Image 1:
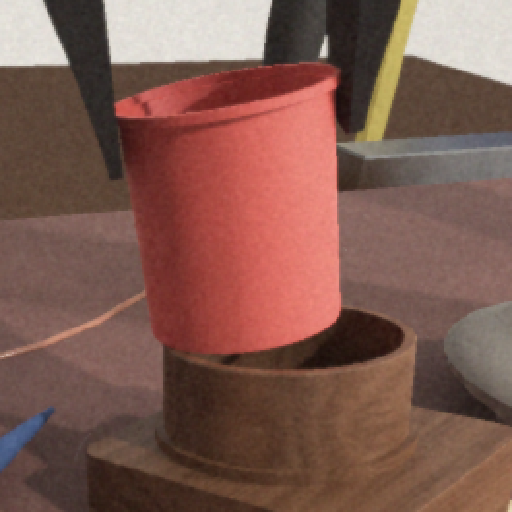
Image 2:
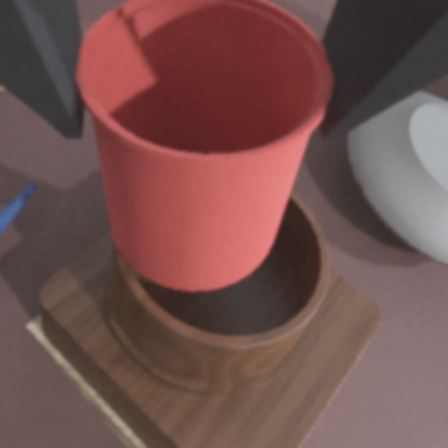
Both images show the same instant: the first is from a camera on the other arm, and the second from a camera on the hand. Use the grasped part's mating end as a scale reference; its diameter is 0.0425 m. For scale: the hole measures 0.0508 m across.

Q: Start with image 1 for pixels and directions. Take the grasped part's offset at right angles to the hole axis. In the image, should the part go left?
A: No
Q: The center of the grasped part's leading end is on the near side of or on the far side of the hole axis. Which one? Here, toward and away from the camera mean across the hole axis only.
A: far side
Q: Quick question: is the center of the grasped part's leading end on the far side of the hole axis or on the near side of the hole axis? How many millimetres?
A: 3.9 mm to the far side
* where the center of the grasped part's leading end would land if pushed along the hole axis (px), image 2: (192, 219)
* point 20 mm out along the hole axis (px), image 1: (288, 247)
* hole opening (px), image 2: (225, 240)
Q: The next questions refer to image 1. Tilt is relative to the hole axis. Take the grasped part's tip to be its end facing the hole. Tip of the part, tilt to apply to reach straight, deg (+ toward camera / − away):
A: 4°
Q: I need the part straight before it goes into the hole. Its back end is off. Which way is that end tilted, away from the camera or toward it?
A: Toward the camera.
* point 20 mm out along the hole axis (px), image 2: (242, 191)
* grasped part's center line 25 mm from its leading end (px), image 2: (198, 151)
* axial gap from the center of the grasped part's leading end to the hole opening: 2.8 mm
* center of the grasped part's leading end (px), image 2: (193, 213)
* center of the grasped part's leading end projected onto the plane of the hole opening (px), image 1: (243, 329)
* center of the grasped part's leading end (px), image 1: (244, 318)
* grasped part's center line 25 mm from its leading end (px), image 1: (233, 212)
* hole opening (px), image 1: (285, 334)
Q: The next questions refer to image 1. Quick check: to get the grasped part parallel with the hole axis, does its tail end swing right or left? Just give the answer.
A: right
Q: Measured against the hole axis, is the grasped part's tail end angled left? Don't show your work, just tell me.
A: yes
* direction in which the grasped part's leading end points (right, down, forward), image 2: [-0.06, 0.67, 0.74]
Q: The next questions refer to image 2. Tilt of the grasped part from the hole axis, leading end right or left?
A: right
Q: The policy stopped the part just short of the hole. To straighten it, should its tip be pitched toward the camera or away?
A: Its tip should be pitched toward the camera.
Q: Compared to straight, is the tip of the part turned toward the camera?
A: No
